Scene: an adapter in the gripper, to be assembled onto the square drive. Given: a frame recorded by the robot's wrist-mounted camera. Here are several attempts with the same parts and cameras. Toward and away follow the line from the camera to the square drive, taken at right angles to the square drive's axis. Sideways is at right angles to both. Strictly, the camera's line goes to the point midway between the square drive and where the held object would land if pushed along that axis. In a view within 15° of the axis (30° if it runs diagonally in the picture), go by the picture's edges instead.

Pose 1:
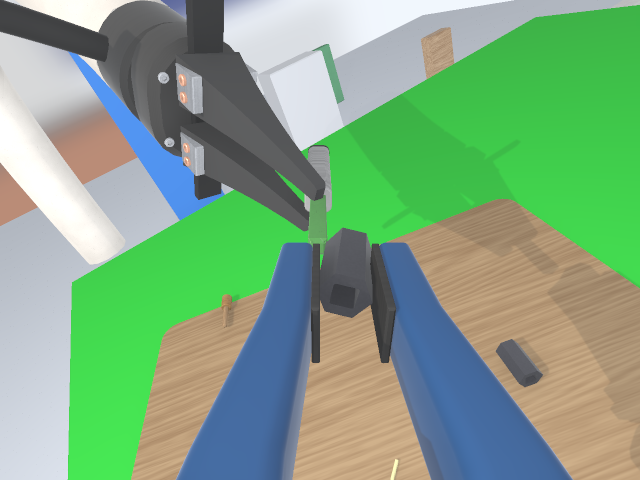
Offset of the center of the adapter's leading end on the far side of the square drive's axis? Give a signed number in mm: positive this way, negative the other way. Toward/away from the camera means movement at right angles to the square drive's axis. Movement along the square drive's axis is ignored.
-2.2
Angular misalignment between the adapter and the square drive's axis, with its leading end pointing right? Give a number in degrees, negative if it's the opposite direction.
+7
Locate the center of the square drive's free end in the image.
(317, 248)
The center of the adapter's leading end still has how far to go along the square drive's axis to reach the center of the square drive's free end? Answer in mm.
4.2 mm

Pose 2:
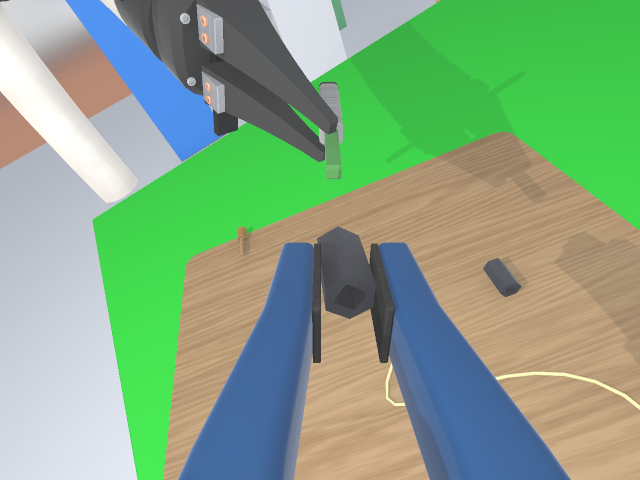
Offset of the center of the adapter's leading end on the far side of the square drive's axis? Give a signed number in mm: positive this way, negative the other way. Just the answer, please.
+2.1
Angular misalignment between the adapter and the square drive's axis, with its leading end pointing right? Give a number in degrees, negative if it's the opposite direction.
-6
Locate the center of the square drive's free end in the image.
(333, 173)
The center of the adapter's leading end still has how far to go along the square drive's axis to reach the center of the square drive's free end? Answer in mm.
42.2 mm

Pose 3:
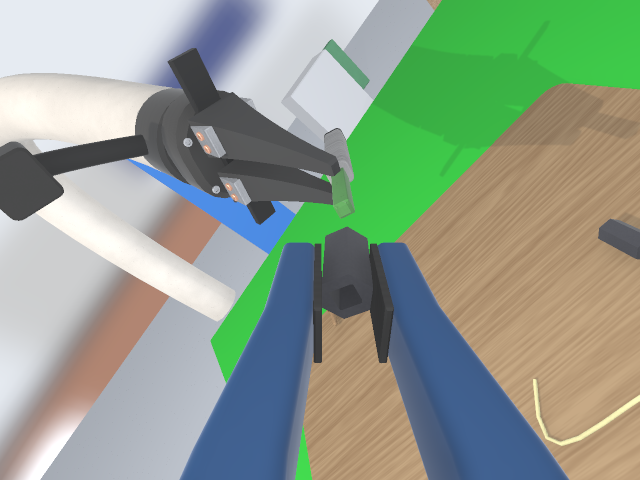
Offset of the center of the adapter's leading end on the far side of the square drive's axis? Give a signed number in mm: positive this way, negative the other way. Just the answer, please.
+0.8
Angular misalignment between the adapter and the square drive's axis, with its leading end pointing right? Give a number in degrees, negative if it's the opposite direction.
+3
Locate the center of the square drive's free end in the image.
(344, 210)
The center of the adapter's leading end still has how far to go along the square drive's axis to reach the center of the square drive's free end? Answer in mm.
24.5 mm

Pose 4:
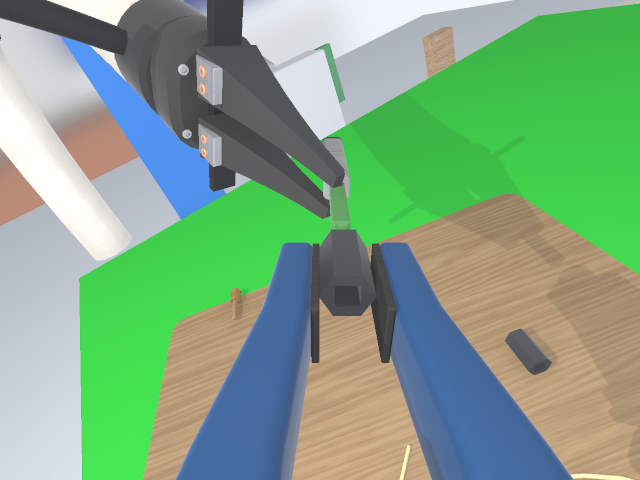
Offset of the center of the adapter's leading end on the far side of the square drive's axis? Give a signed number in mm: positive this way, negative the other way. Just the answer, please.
0.0
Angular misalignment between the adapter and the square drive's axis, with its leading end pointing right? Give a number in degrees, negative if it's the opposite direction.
0
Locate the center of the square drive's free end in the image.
(341, 231)
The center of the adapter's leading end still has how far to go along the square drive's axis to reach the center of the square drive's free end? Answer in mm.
10.5 mm

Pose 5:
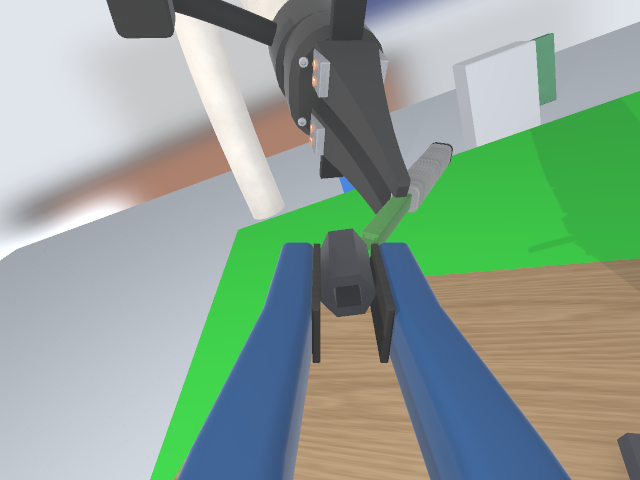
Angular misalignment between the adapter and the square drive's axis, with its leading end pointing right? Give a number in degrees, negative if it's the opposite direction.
-23
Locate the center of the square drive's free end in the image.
(368, 243)
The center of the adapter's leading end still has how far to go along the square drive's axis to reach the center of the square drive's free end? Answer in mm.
6.3 mm

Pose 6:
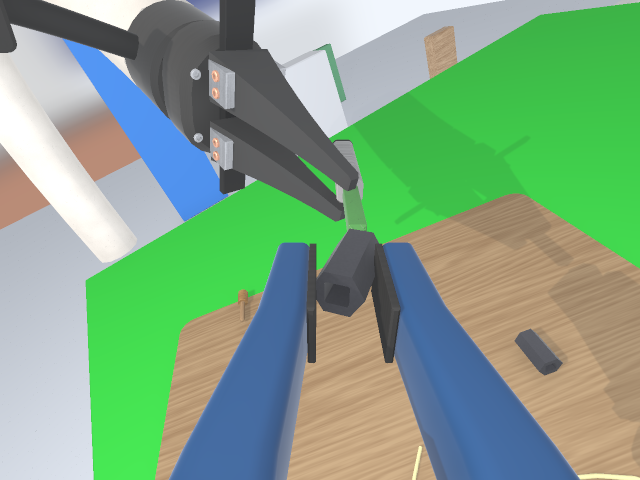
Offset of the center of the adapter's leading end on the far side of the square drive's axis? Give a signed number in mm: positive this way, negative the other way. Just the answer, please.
-1.6
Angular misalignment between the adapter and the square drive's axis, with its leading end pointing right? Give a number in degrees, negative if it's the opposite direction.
+20
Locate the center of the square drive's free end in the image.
(357, 234)
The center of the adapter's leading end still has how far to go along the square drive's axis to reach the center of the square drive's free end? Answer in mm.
11.4 mm

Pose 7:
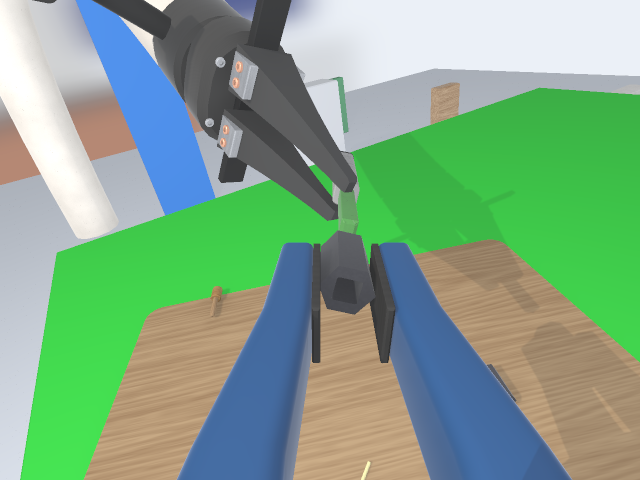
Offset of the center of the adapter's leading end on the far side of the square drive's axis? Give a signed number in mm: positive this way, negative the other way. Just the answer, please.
-0.8
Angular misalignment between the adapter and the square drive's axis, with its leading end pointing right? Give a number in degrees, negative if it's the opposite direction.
-1
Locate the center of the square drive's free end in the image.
(348, 228)
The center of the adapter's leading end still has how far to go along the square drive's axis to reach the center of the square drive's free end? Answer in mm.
18.5 mm

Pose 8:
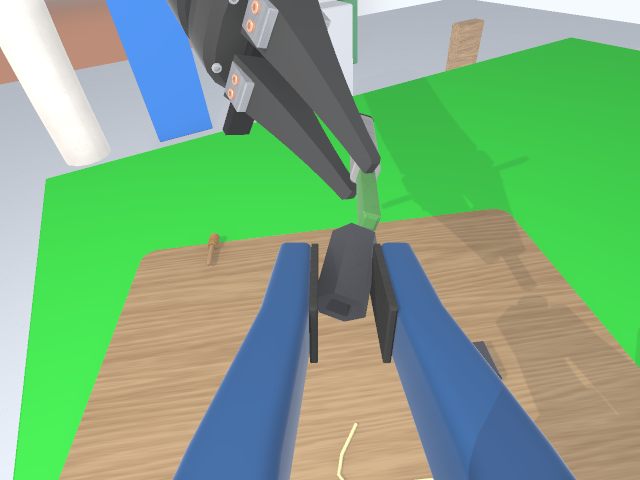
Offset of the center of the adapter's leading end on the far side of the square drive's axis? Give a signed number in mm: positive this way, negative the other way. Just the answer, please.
-2.2
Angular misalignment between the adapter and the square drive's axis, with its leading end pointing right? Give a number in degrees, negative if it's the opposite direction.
+11
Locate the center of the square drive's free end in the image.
(369, 223)
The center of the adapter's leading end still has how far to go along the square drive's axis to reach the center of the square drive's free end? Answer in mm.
11.4 mm
